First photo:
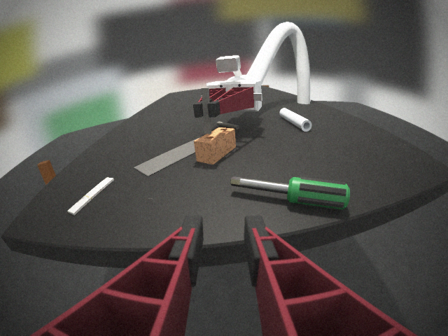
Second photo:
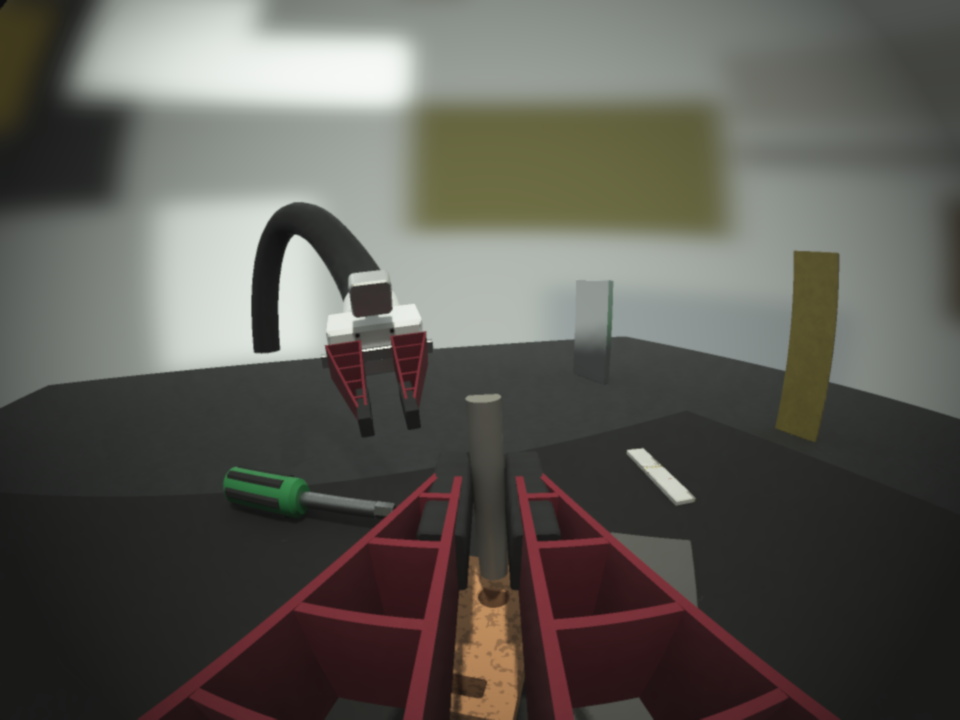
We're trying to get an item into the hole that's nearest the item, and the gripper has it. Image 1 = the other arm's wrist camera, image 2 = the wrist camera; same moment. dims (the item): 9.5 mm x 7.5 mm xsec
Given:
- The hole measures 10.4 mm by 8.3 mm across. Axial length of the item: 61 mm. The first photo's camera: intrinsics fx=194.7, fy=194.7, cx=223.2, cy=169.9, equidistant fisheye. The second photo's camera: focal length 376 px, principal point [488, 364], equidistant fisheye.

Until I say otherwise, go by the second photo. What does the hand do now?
Swing the item's top 3 deg right, pivoting on its leading end. Twist it 12 deg clockwise, as seen from its top. Shift the item 4.7 mm closer to the camera. Then push it straight in.
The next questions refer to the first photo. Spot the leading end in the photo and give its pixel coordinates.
[208, 133]
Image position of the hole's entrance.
[210, 137]
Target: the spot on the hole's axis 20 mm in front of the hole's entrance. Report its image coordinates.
[208, 123]
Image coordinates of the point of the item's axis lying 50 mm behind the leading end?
[205, 96]
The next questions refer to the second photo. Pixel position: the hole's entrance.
[493, 595]
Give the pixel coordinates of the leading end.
[494, 570]
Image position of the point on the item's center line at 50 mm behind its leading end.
[485, 434]
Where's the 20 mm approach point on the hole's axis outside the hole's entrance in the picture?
[494, 552]
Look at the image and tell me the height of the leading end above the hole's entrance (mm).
7.8 mm
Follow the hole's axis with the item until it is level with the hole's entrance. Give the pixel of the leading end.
[493, 586]
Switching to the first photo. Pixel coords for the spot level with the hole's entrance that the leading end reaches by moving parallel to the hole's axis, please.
[208, 138]
